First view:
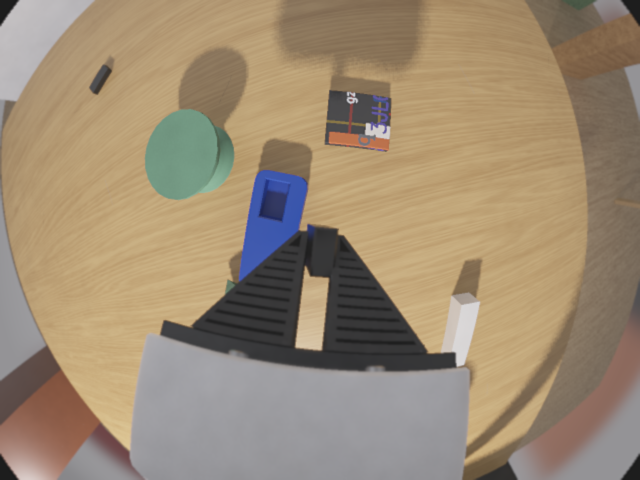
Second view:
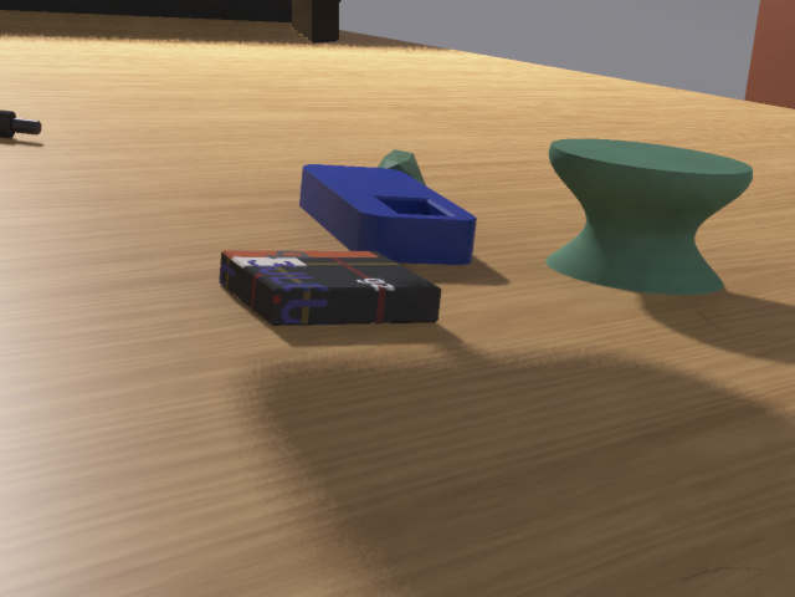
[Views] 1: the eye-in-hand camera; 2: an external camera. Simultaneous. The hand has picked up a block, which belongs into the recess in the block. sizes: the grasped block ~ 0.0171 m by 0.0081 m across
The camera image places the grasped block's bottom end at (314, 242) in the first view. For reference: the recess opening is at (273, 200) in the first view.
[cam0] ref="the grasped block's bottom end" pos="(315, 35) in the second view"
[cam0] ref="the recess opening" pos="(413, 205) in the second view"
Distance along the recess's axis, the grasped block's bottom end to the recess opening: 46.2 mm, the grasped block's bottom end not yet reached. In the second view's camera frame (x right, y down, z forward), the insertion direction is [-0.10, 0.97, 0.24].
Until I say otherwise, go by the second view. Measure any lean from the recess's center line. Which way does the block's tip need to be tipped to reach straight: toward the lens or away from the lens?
Toward the lens, by 10°.

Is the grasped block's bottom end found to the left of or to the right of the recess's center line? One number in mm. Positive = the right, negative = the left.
-33.4

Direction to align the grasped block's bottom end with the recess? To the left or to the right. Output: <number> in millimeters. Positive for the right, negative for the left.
+33.4

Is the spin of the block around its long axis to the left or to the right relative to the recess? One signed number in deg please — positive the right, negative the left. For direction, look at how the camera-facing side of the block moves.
+7

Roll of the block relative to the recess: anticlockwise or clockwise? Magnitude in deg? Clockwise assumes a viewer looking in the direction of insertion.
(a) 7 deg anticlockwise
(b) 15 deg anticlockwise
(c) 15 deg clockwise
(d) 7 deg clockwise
a

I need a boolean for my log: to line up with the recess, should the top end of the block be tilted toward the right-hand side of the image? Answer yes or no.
yes

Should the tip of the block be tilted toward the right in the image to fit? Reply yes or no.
no

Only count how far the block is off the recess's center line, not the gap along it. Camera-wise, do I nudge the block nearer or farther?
nearer
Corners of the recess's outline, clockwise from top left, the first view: (265, 178), (289, 183), (281, 221), (258, 216)
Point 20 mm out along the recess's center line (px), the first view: (266, 202)
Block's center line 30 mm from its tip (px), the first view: (324, 252)
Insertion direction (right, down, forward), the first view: [0.03, -0.22, 0.98]
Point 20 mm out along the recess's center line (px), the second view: (421, 138)
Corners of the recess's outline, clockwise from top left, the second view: (376, 196), (426, 198), (453, 215), (400, 213)
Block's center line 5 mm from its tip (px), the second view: (315, 18)
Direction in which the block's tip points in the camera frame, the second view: [-0.02, 0.91, 0.41]
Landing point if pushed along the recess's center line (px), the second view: (301, 193)
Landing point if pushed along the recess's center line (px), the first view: (317, 226)
